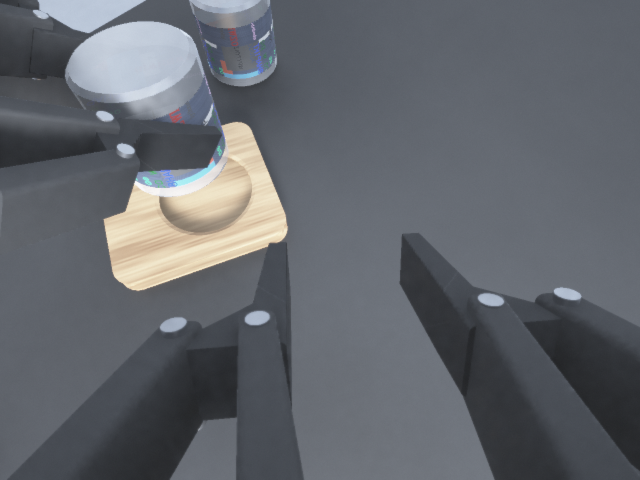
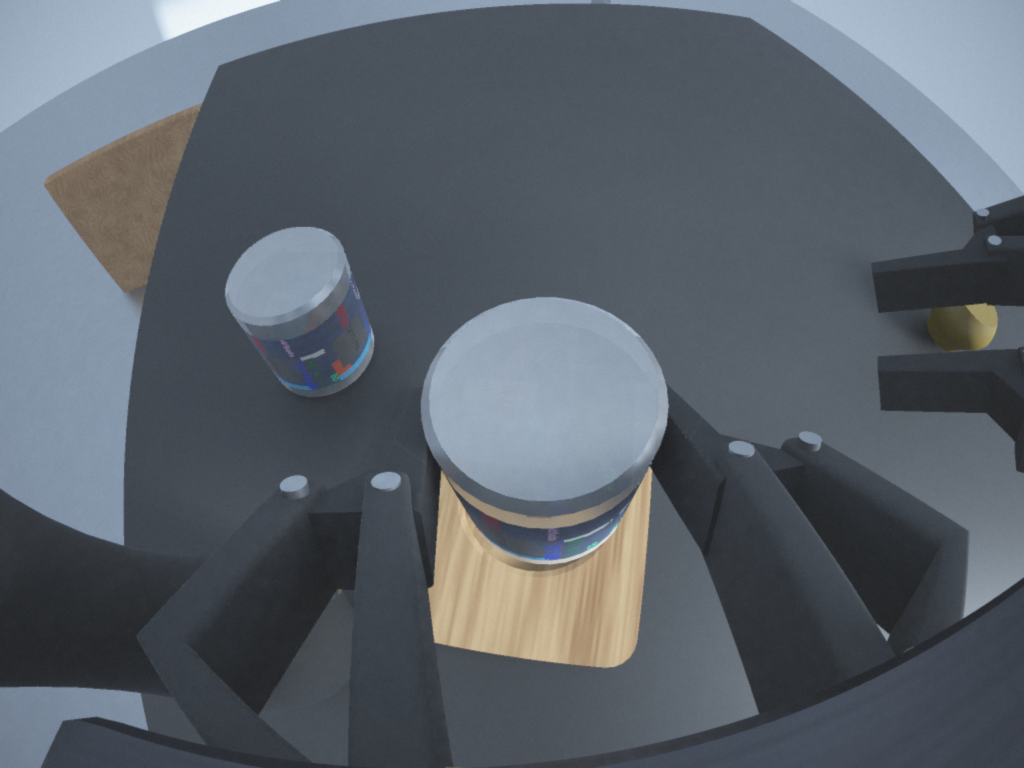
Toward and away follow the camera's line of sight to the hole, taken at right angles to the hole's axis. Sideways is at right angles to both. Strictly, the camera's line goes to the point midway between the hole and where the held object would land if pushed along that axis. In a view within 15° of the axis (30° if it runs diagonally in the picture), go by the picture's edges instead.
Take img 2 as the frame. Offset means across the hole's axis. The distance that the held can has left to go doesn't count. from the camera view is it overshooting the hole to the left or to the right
to the right
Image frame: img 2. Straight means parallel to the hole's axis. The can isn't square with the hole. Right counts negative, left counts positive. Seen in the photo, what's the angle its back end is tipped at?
6°
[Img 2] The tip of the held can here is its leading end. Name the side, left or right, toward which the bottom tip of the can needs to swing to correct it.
left
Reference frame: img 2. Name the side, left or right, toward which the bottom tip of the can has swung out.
right
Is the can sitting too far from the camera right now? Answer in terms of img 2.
No
